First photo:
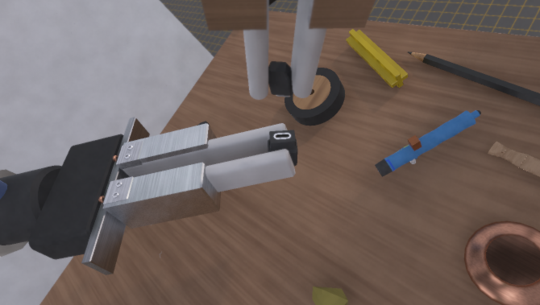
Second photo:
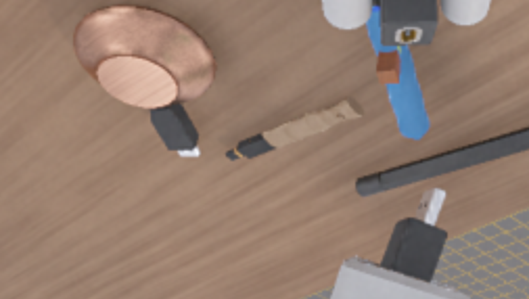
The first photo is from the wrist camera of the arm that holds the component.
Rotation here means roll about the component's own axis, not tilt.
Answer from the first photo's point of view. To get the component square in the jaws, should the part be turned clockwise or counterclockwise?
Counterclockwise
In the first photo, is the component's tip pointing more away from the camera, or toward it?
Away
